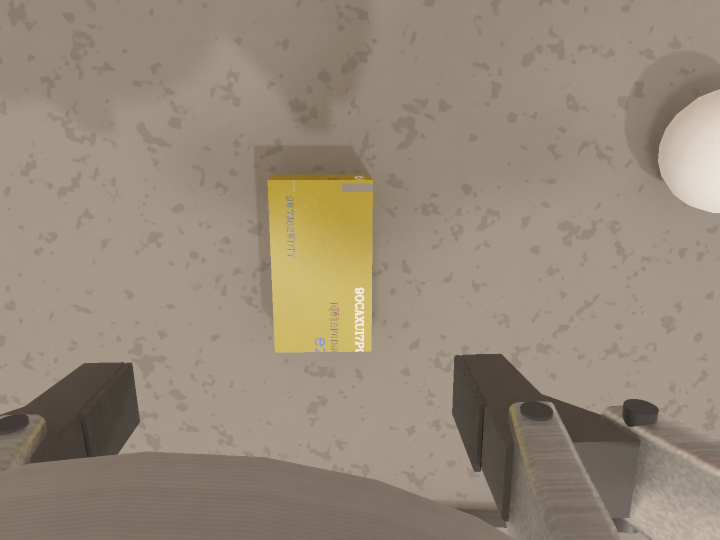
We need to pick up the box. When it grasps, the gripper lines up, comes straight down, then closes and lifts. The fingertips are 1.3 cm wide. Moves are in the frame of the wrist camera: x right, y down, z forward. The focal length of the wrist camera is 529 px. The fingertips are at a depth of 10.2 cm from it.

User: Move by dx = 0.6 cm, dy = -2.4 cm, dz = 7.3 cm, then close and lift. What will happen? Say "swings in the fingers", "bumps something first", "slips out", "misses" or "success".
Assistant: misses

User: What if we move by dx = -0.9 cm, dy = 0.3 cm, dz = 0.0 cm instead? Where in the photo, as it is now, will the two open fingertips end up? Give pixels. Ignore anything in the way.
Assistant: [91, 406] and [408, 398]

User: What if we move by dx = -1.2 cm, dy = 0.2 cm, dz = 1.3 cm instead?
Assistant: [107, 386] and [389, 379]

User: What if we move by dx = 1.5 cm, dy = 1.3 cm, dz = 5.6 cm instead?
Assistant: [267, 391] and [470, 386]

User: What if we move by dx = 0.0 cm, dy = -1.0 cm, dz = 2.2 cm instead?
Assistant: [176, 327] and [436, 322]

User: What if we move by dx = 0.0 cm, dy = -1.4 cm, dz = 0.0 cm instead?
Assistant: [136, 318] and [452, 311]

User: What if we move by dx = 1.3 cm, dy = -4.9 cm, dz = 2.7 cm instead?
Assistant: [238, 166] and [487, 163]

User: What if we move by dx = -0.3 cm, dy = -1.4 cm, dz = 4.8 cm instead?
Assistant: [198, 304] and [413, 300]

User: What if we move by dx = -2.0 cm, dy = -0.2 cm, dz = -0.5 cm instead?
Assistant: [15, 389] and [349, 381]
